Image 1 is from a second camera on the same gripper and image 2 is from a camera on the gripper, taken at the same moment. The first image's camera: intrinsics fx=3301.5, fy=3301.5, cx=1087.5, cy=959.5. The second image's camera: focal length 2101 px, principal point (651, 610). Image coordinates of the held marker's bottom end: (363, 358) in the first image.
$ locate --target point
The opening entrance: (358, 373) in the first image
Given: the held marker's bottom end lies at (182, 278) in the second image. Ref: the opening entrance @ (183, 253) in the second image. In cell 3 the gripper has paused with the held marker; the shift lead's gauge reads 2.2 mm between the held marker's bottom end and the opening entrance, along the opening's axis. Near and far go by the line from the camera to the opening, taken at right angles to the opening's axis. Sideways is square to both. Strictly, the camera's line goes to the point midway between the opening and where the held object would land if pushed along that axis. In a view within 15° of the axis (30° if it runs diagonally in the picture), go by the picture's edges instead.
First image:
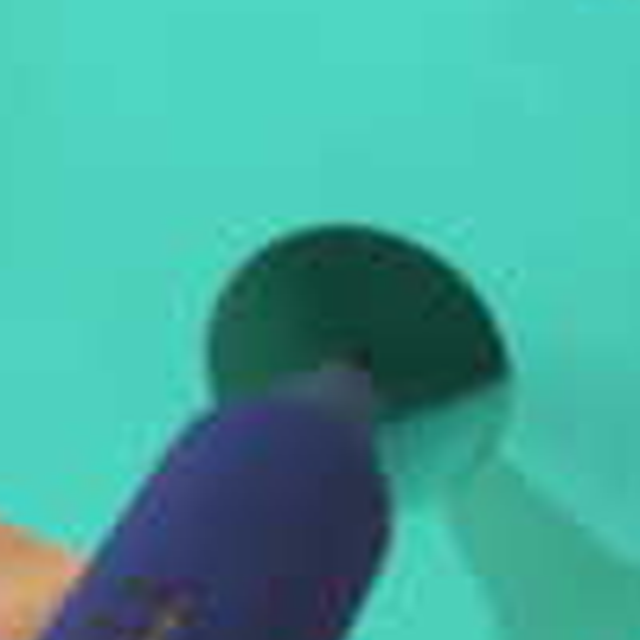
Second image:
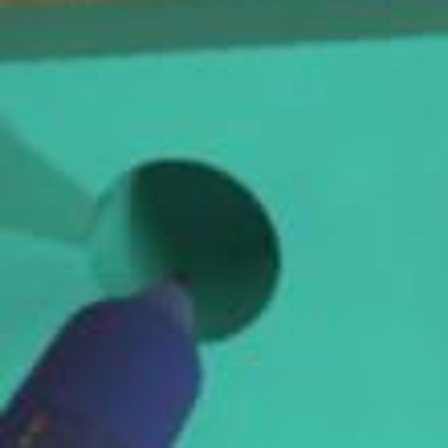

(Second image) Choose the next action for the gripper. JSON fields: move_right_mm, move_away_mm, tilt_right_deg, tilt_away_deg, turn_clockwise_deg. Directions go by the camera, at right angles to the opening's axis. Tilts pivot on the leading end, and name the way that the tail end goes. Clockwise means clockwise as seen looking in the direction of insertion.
{"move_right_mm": -1.4, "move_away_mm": -1.8, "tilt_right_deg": 0, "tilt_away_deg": 0, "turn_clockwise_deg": 0}
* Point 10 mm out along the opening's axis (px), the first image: (330, 422)
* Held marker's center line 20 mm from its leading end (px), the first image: (304, 459)
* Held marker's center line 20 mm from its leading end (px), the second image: (145, 338)
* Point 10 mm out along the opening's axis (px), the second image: (166, 281)
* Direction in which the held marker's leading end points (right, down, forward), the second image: [0.00, -0.46, 0.89]
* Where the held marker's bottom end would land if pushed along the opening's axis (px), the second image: (186, 272)
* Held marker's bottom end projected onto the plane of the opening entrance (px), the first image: (369, 347)
